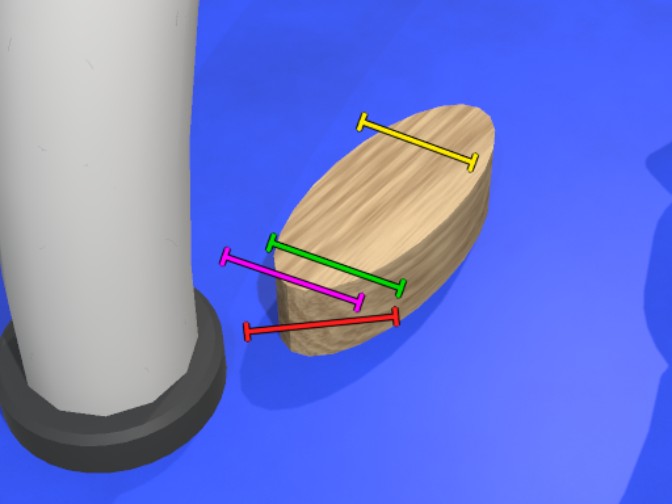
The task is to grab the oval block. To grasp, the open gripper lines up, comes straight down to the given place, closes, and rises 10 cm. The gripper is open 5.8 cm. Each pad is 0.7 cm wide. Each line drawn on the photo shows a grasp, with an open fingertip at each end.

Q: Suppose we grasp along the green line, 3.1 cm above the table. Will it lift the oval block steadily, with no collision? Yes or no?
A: Yes
